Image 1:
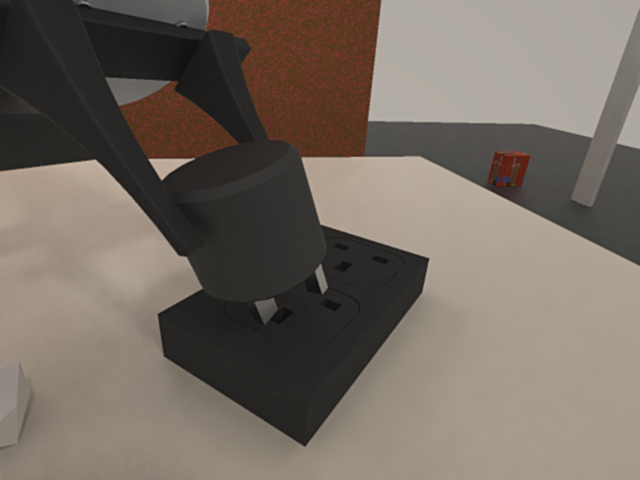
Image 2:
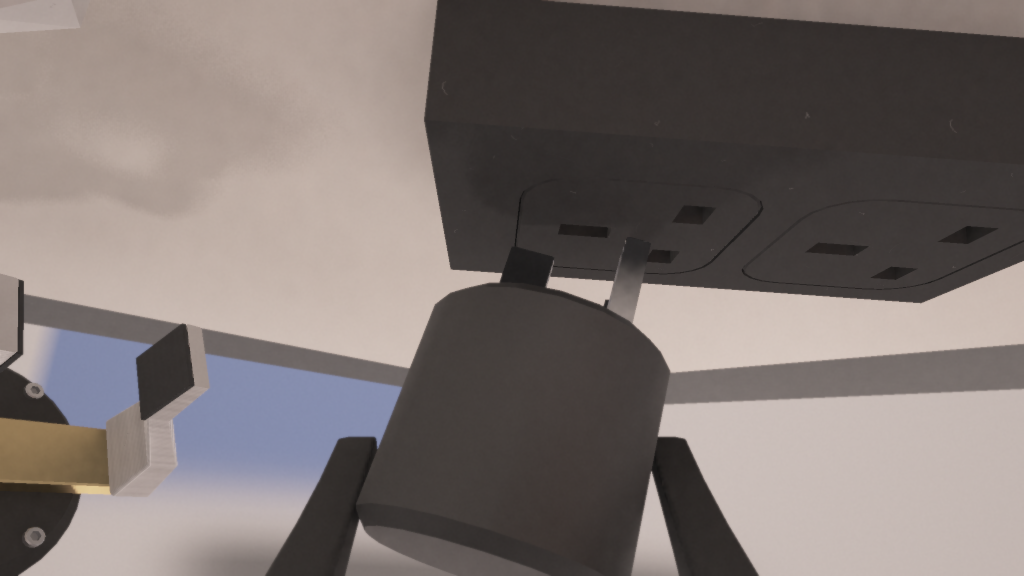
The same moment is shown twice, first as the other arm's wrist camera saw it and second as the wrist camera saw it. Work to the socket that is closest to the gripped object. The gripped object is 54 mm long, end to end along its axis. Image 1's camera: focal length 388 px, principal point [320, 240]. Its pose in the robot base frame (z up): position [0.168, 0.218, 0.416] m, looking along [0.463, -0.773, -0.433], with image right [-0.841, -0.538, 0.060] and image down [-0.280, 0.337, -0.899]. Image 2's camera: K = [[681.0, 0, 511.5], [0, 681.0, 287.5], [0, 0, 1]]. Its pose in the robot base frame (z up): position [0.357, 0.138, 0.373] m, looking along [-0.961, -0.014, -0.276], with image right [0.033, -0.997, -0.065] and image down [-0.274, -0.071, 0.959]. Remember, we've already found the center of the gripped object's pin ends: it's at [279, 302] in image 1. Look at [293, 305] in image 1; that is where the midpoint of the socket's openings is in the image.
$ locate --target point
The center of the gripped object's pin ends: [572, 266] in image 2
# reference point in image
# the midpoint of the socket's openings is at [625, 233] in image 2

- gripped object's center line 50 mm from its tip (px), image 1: [229, 175]
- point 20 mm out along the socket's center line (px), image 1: [295, 260]
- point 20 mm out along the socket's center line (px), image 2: [622, 340]
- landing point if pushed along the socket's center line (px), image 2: [574, 231]
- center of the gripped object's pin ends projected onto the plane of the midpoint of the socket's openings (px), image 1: [279, 318]
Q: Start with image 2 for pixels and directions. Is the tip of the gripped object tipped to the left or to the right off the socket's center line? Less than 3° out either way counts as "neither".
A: right
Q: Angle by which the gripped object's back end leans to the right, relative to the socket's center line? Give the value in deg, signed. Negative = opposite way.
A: -11
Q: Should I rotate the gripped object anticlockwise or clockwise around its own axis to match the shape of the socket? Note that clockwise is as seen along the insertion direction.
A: clockwise
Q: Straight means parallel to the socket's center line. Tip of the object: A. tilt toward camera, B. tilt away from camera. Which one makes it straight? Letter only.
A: A
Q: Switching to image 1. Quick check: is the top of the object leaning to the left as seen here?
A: Yes.
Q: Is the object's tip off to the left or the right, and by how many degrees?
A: The right, 18°
